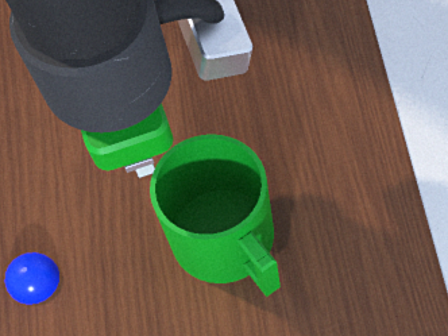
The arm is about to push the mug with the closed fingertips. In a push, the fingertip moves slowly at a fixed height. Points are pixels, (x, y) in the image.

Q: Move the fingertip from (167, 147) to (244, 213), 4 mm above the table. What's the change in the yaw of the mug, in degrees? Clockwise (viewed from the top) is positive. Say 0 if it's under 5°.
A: 27
